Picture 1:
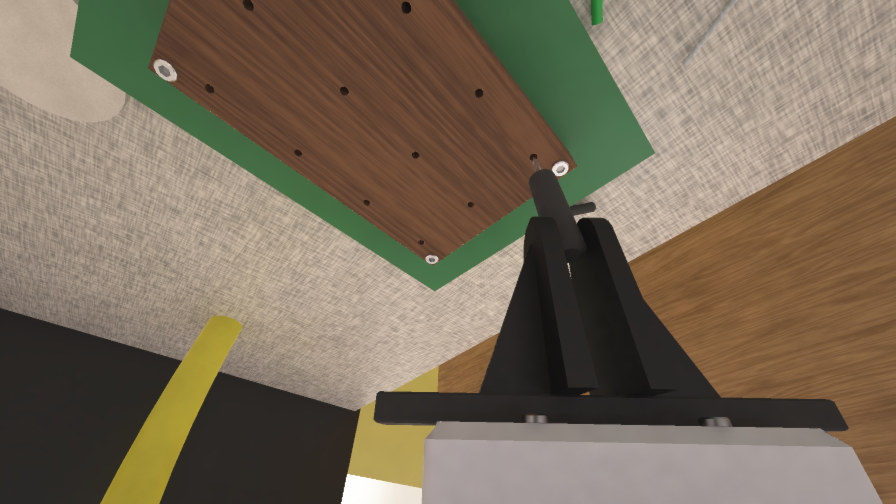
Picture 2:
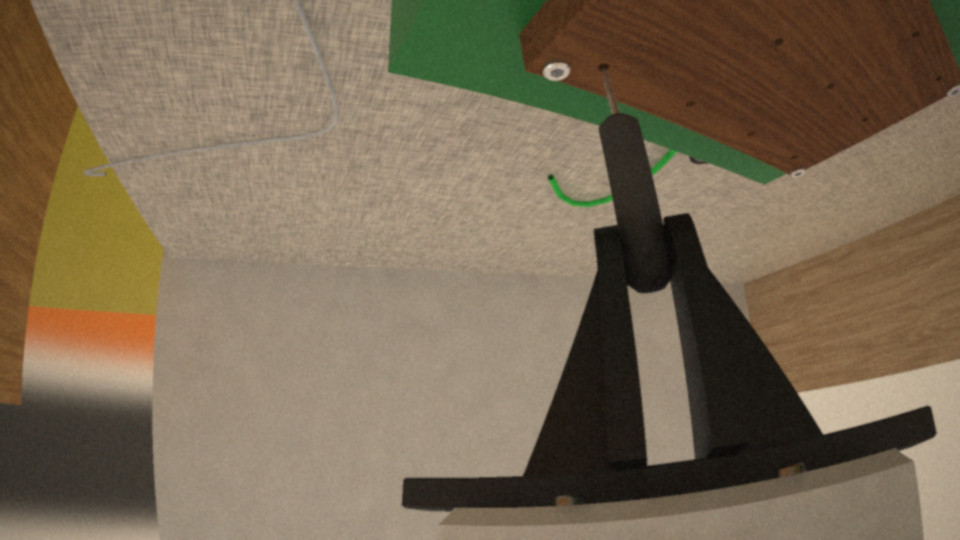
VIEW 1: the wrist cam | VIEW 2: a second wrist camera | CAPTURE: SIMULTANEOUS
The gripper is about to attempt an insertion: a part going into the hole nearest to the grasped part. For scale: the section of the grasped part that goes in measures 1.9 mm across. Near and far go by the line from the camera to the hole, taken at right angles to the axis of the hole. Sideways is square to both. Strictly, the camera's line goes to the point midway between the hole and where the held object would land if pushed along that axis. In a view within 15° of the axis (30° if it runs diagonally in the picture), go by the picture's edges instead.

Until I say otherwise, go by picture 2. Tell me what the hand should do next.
It's lined up and straight, so guide it straight in.
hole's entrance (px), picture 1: (533, 157)
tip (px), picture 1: (533, 157)
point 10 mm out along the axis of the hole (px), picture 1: (538, 169)
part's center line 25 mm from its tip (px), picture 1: (546, 191)
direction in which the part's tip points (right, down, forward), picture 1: [0.01, -0.69, 0.72]
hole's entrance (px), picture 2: (603, 67)
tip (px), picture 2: (603, 67)
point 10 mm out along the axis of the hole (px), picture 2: (611, 98)
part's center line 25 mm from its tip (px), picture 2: (624, 151)
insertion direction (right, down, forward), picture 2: [-0.07, -0.95, 0.29]
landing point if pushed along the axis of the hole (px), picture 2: (603, 67)
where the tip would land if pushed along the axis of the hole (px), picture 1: (533, 157)
